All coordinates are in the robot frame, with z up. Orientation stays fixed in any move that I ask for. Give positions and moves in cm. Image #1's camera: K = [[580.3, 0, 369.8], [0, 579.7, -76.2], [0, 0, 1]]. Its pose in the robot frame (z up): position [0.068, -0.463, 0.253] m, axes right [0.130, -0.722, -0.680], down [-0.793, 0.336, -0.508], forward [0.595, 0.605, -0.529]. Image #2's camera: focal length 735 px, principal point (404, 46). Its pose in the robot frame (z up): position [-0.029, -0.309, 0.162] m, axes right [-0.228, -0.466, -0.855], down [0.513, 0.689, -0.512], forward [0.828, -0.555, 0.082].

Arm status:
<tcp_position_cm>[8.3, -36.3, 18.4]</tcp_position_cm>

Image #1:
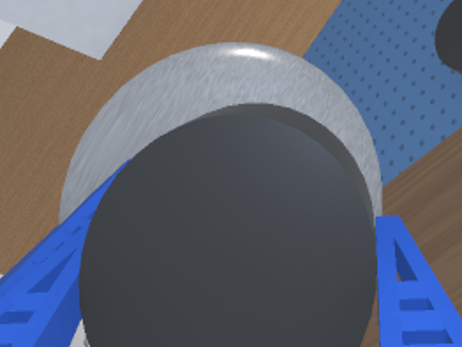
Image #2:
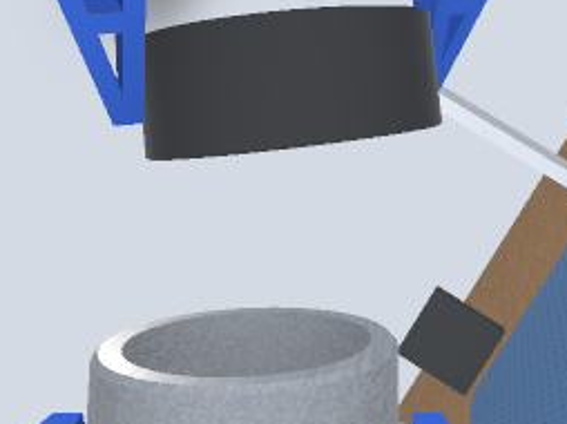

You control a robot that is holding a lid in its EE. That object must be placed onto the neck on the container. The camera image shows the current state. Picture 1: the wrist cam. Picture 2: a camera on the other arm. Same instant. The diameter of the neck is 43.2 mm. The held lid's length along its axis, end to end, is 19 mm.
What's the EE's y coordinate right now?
-36.3
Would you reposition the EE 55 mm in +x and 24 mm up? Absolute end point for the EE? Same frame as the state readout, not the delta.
[13.8, -36.3, 20.8]
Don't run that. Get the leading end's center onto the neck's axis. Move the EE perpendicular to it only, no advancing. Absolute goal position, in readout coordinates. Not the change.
[7.4, -35.5, 18.8]
